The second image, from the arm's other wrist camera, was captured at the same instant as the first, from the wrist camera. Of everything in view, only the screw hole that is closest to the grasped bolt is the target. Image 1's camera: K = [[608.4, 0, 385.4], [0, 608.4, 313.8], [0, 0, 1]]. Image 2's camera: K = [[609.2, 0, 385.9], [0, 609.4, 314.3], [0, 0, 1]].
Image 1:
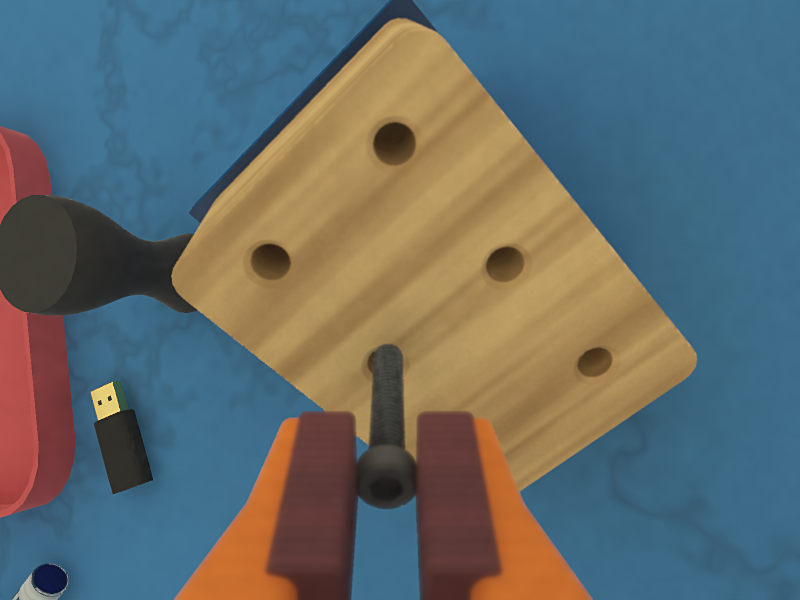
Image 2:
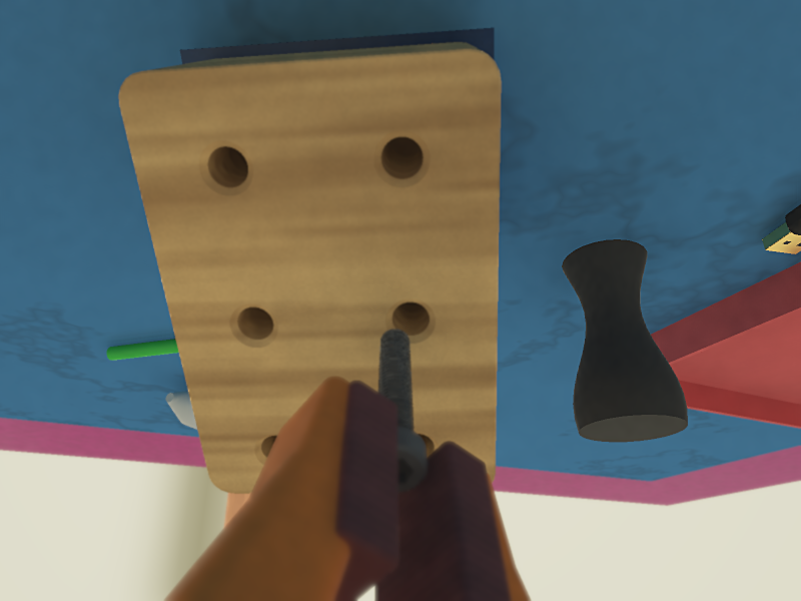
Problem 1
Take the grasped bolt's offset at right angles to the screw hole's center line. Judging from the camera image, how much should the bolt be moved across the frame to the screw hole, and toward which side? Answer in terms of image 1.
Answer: 0.8 mm toward the left

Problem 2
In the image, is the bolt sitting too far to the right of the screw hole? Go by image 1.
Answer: Yes

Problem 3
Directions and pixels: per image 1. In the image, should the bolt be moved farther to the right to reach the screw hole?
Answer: No

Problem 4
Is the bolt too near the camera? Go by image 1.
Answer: Yes

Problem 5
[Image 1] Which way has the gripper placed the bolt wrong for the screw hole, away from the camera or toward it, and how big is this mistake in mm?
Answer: Toward the camera, 4.2 mm.

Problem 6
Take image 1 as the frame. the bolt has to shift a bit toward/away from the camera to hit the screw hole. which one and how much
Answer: away, 4.2 mm

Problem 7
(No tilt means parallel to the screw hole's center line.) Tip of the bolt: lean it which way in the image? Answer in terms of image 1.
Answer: Left

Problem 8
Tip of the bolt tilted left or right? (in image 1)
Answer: Right
